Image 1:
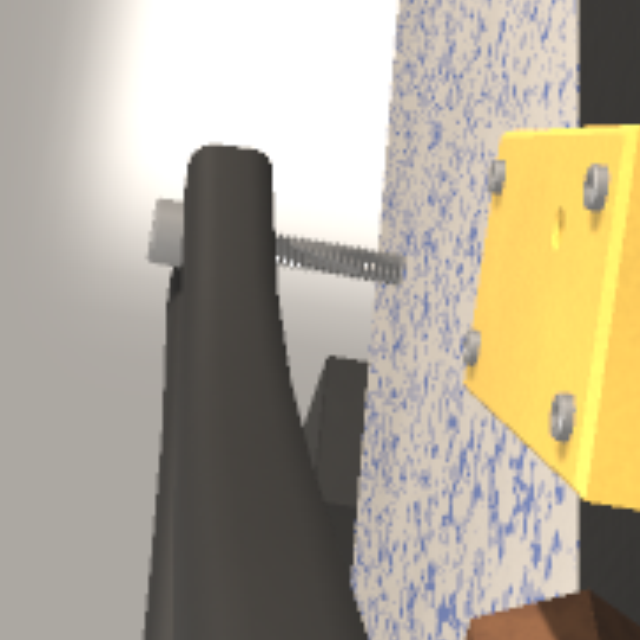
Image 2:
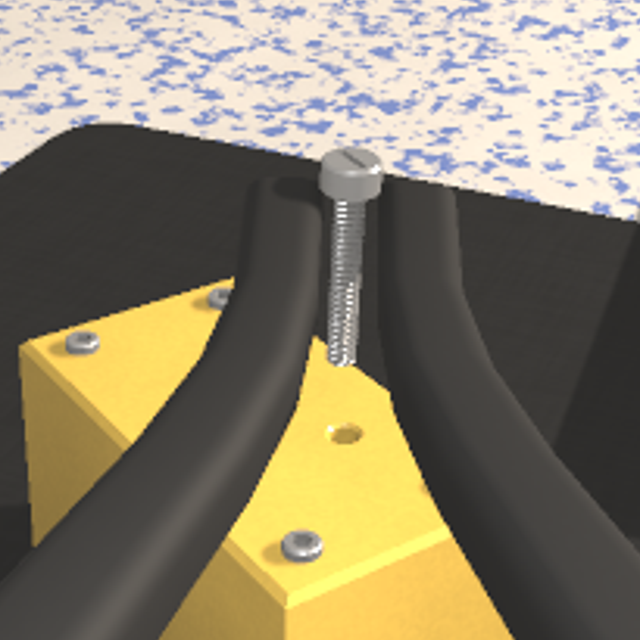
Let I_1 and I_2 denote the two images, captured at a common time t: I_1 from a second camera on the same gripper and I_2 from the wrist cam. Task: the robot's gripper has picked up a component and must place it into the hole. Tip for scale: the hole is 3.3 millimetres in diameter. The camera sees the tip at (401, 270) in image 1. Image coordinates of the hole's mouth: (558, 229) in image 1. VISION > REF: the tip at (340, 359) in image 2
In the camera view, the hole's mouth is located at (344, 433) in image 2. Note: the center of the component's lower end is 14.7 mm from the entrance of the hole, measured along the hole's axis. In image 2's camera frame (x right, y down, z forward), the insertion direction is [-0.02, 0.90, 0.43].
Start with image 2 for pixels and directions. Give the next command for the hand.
Swing the component's back end 2 deg farther from the camera, pivoting on its tip. Move the component 0.5 mm right and 8.9 mm farther from the camera. Then push it straight in.
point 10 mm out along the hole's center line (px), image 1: (451, 211)
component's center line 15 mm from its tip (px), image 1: (233, 242)
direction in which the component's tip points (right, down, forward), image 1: [0.99, 0.16, 0.04]
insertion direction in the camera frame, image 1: [0.99, 0.16, 0.00]
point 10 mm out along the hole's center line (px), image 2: (346, 353)
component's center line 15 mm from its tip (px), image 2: (348, 227)
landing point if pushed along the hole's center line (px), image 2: (338, 481)
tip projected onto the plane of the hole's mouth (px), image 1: (565, 297)

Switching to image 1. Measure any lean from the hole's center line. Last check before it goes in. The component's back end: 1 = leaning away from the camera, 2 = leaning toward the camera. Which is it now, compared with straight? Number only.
2

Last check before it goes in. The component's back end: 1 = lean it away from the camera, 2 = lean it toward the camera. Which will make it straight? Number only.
1
